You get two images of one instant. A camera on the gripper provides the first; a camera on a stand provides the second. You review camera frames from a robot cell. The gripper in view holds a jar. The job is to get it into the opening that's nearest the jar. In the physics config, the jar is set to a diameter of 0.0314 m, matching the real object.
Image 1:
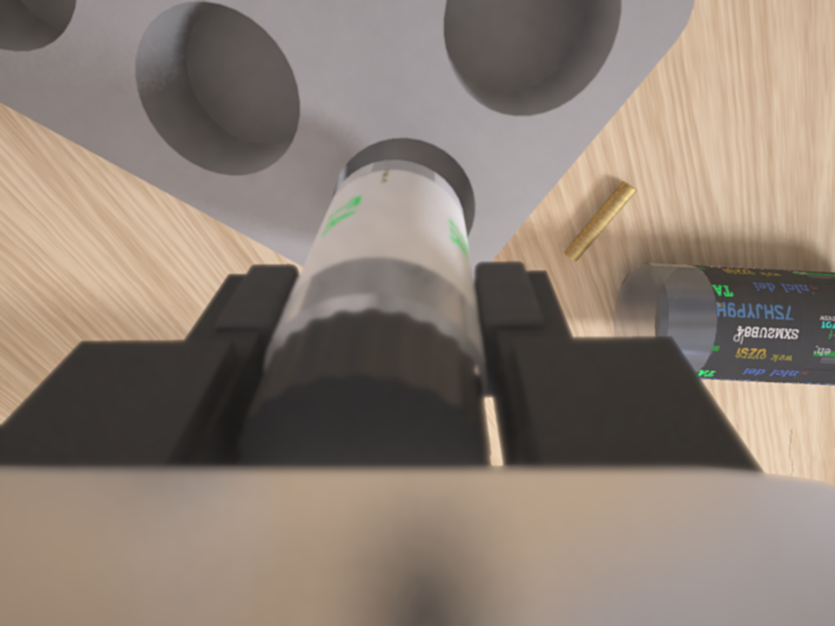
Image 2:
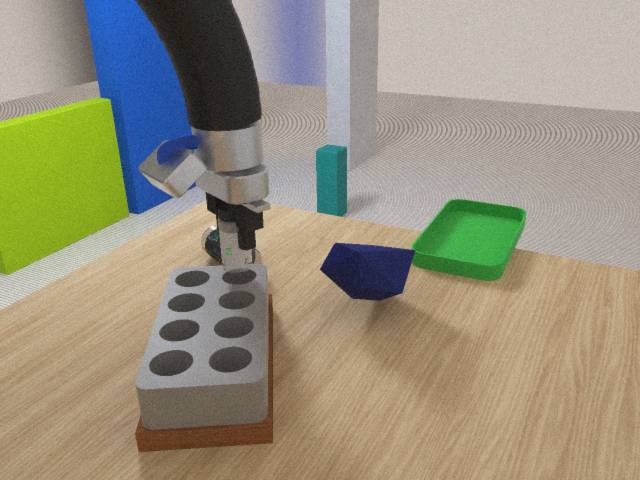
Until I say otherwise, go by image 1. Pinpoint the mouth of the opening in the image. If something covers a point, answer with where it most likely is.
[403, 211]
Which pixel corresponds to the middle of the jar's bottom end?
[396, 224]
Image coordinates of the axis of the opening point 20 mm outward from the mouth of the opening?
[400, 245]
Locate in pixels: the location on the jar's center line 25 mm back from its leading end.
[390, 277]
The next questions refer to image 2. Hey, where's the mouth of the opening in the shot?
[239, 276]
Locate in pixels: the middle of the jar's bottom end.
[237, 267]
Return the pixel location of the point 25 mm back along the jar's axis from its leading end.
[235, 246]
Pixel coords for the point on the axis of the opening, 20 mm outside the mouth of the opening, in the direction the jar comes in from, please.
[237, 259]
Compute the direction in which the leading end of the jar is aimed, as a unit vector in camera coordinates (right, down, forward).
[0.02, 0.91, 0.42]
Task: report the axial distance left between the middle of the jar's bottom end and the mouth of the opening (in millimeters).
11.9
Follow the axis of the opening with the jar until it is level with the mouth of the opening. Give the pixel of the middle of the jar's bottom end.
[238, 277]
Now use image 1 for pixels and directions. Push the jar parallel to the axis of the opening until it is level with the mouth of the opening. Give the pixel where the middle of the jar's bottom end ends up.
[399, 204]
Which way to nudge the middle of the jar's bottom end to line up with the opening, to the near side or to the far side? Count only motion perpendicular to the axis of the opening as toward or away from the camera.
Far side
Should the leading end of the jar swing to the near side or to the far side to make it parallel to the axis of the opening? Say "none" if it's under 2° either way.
none
